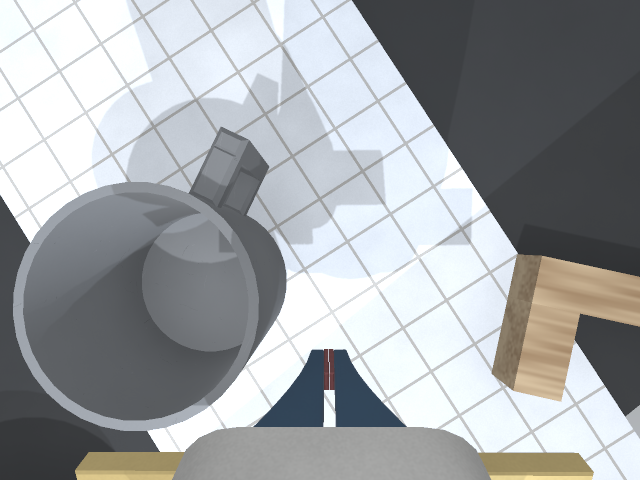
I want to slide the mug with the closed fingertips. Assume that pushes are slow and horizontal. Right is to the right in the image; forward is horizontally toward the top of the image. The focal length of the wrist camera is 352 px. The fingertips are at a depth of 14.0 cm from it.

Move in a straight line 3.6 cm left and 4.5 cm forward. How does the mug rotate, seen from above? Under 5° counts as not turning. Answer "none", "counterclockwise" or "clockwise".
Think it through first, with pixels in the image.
The push goes from (328, 356) to (238, 242).
In the image, it goes mostly up.
The center of mass is at (194, 277). Projected to the push's height, it's at (172, 282).
The push's line passes right of the center of mass.
Pushing up, right of the center of mass, turns it counterclockwise.
Answer: counterclockwise
